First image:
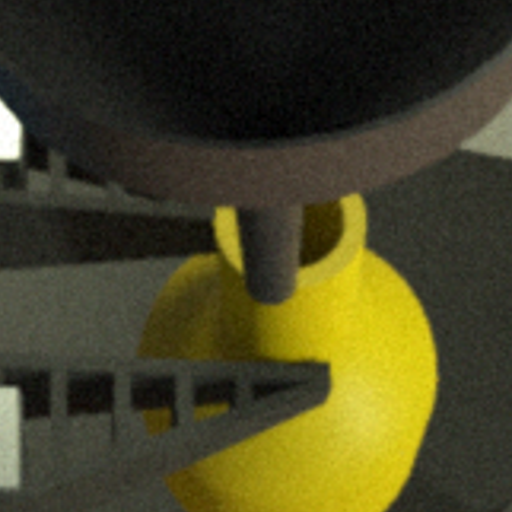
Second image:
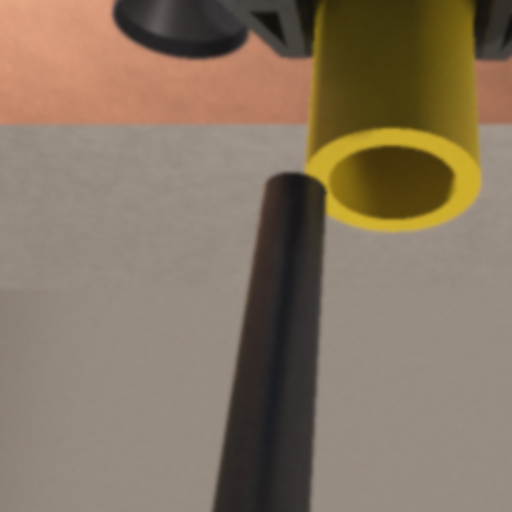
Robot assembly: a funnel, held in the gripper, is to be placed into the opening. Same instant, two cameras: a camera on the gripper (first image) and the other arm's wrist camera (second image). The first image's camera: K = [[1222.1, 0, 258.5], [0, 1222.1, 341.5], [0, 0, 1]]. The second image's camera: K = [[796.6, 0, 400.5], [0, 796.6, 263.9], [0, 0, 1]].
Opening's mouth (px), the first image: [290, 220]
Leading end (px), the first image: [271, 281]
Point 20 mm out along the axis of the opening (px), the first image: [292, 156]
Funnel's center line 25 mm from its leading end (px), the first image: [268, 206]
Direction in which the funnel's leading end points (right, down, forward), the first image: [0.03, 0.38, 0.93]
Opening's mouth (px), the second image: [392, 185]
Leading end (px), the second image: [295, 190]
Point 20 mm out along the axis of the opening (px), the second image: [391, 310]
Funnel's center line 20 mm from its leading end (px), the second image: [281, 322]
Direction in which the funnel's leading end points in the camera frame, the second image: [0.02, -0.86, 0.51]
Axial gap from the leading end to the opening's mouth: 4.2 mm
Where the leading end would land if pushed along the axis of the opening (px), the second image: [297, 166]
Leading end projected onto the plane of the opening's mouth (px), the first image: [271, 292]
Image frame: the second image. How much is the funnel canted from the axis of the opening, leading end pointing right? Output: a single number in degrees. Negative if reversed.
1
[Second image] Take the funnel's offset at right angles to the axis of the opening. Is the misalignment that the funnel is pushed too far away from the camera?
No
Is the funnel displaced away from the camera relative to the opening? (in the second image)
No
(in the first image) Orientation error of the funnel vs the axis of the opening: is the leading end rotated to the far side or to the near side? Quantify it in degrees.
1 degree to the far side
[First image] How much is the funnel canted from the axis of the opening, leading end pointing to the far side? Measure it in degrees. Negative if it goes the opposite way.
1
